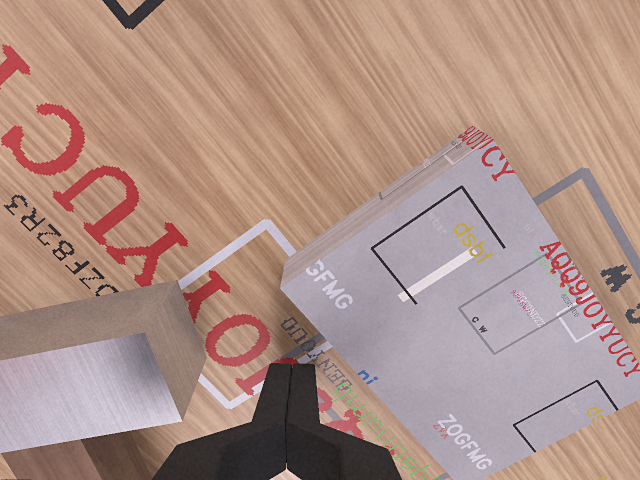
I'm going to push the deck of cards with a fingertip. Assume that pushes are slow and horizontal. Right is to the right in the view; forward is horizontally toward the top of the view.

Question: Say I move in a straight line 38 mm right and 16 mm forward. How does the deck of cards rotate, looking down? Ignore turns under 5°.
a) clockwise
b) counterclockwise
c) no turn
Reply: c
